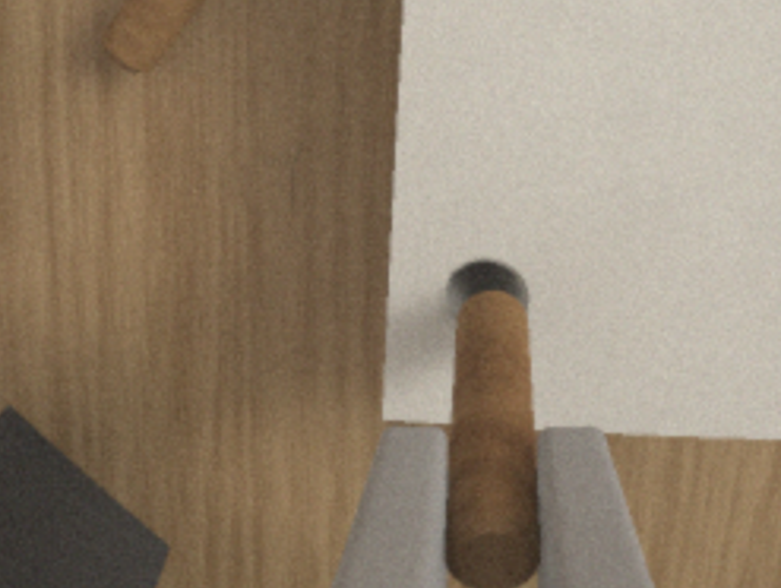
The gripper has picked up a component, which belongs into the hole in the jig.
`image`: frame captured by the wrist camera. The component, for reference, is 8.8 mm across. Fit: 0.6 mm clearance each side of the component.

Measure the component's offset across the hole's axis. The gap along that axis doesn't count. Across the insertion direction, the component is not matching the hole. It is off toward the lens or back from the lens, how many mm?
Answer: Back from the lens, 1.1 mm.
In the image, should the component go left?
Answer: Yes
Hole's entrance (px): (483, 299)
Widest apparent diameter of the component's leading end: 51 px
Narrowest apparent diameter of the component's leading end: 46 px
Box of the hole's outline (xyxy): [443, 263, 522, 335]
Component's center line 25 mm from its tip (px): (492, 415)
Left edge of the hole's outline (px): (443, 299)
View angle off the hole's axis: 24°
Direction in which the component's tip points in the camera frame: [0.00, -0.25, 0.97]
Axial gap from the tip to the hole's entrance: 3.5 mm
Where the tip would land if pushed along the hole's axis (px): (492, 307)
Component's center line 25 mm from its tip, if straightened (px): (492, 415)
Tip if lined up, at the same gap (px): (483, 311)
